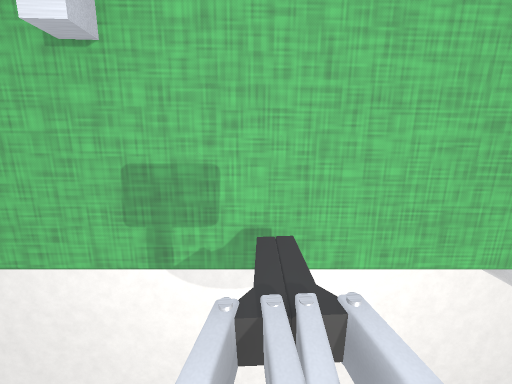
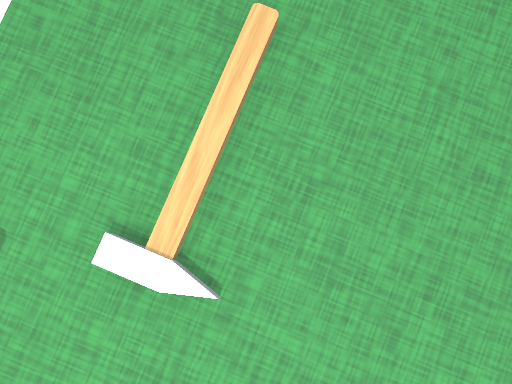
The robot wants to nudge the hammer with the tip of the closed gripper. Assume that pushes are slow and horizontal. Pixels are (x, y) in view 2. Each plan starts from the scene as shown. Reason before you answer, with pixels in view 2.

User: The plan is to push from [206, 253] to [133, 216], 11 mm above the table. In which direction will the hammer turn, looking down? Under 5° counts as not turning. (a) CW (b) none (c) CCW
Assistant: Center of mass: [157, 249]
Looking along the push, its line passes 12 mm right of the center of mass.
Pushing on the right turns it counterclockwise.
Answer: c

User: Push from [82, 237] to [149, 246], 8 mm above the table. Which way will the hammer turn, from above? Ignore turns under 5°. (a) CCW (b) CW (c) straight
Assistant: Center of mass: [157, 249]
Looking along the push, its line passes 2 mm left of the center of mass.
That leaves almost no lever to turn it.
Answer: c

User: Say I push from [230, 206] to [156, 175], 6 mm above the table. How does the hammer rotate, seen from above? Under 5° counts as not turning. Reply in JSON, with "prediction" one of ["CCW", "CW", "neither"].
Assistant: Center of mass: [157, 249]
Looking along the push, its line passes 46 mm right of the center of mass.
Pushing on the right turns it counterclockwise.
Answer: {"prediction": "CCW"}

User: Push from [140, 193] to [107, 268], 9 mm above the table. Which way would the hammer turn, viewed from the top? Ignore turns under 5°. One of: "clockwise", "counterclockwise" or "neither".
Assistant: Center of mass: [157, 249]
Looking along the push, its line passes 27 mm right of the center of mass.
Pushing on the right turns it counterclockwise.
Answer: counterclockwise

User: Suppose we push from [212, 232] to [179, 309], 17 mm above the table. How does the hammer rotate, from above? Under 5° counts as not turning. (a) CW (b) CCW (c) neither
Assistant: Center of mass: [157, 249]
Looking along the push, its line passes 30 mm left of the center of mass.
Pushing on the left turns it clockwise.
Answer: a
